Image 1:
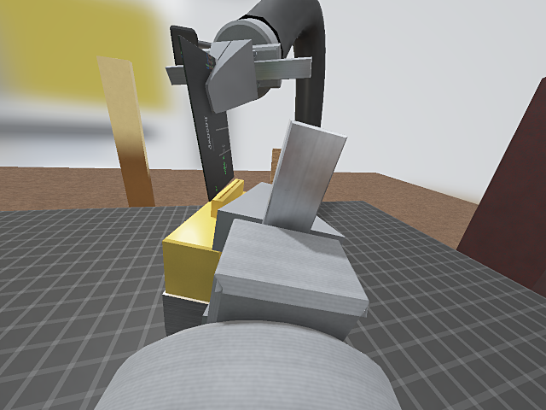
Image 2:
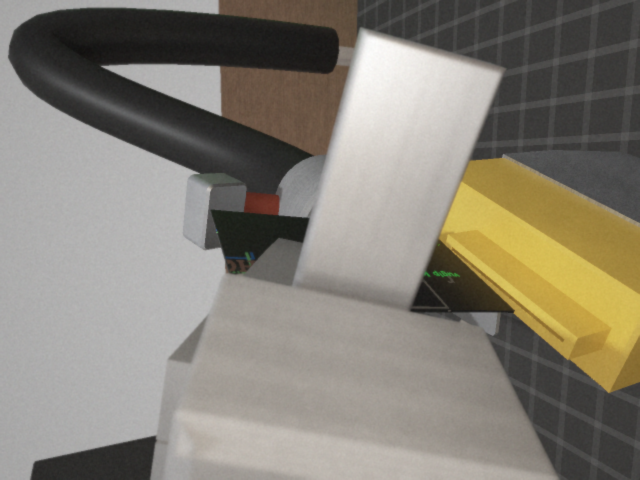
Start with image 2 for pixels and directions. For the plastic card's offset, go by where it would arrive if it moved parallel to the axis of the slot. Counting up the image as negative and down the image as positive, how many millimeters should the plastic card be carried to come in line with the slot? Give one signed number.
+10.1 mm
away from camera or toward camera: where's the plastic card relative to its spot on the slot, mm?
away from camera, 9.3 mm
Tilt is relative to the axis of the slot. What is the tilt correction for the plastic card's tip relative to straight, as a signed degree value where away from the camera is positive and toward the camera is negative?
-3°
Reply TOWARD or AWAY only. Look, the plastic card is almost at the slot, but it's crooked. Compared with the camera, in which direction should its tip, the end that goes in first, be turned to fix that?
TOWARD
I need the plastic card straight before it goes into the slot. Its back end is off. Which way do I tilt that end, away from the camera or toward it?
Away from the camera.
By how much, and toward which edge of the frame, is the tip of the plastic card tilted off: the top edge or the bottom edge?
11° toward the bottom edge
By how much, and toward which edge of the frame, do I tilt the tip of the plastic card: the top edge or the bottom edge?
11° toward the top edge
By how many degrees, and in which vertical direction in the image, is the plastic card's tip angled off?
11° down
